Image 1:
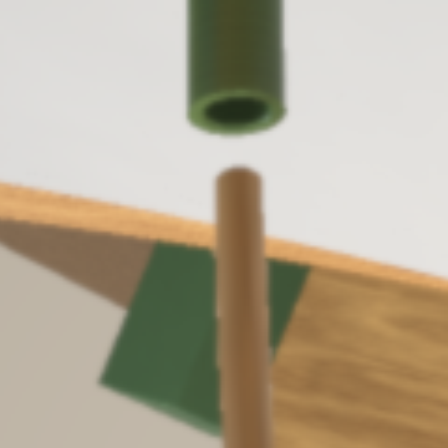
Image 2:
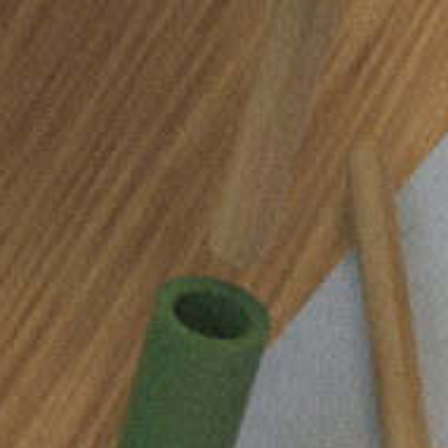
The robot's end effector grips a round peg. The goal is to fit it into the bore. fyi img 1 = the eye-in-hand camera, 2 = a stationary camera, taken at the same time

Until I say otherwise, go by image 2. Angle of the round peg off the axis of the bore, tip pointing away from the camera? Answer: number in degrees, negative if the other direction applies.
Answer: 0
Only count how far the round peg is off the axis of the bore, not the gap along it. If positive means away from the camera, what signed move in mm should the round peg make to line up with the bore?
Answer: +1 mm
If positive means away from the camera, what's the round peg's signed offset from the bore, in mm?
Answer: -1 mm
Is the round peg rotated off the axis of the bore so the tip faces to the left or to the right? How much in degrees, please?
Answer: 0 degrees
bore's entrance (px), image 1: (236, 114)
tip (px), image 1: (238, 173)
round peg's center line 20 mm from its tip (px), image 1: (243, 340)
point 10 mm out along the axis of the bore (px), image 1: (238, 192)
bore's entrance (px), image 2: (213, 312)
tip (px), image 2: (234, 256)
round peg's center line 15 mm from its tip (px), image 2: (273, 120)
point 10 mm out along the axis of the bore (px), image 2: (237, 226)
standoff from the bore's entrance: 0.007 m
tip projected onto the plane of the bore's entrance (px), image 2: (217, 317)
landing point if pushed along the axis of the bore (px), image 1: (236, 117)
